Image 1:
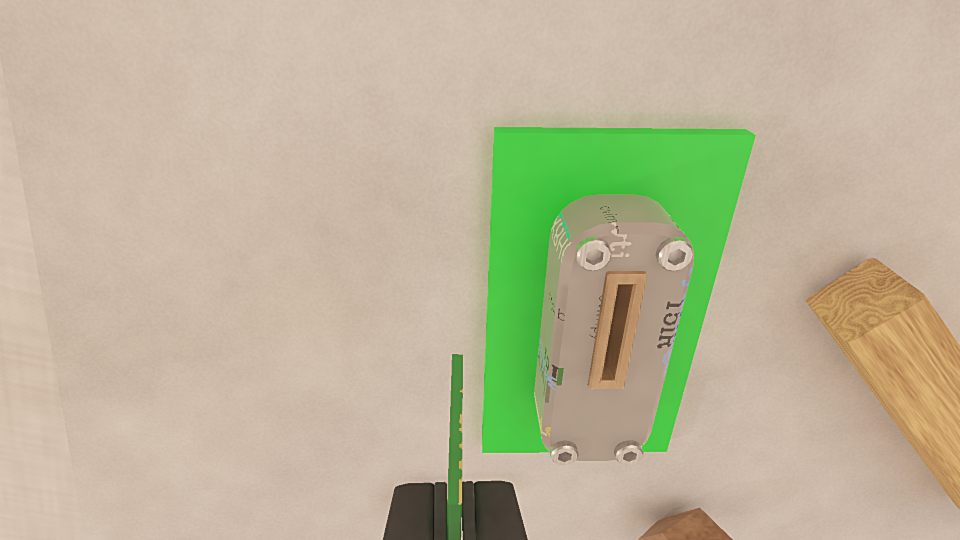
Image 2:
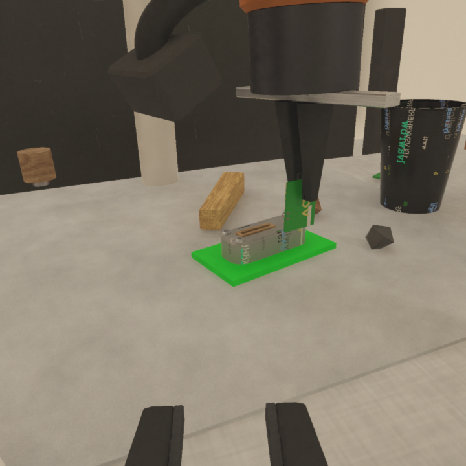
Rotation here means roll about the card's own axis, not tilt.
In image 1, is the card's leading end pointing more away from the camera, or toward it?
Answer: away

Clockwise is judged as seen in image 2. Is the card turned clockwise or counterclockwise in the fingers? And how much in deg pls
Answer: clockwise, 1°

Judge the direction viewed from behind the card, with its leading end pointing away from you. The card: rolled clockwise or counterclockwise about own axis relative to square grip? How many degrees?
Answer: clockwise, 1°
